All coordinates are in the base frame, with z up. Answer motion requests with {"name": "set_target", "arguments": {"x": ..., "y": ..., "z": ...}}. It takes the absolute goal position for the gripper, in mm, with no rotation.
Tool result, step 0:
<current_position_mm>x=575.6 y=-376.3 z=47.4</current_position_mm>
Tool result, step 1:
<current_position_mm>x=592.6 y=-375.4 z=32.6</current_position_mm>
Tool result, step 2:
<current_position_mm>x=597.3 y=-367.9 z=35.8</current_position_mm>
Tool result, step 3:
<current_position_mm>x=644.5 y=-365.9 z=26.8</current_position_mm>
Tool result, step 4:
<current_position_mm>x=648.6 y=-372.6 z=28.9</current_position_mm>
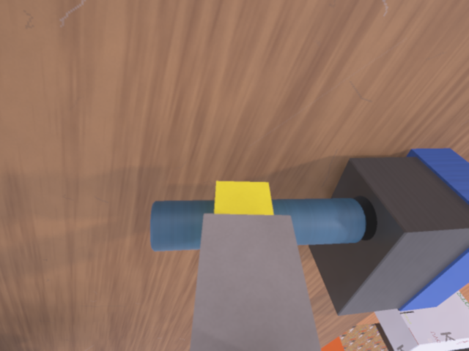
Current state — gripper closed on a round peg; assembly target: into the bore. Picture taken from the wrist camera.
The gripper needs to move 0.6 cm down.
{"name": "set_target", "arguments": {"x": 648.6, "y": -372.6, "z": 22.9}}

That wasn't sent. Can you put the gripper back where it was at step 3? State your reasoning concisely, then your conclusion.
Now at x=648.6 y=-372.6 z=28.9
Move by x=-4.1 y=6.7 z=-2.1
x: 648.6 - 4.1 = 644.5
y: -372.6 + 6.7 = -365.9
z: 28.9 - 2.1 = 26.8
Final answer: {"name": "set_target", "arguments": {"x": 644.5, "y": -365.9, "z": 26.8}}
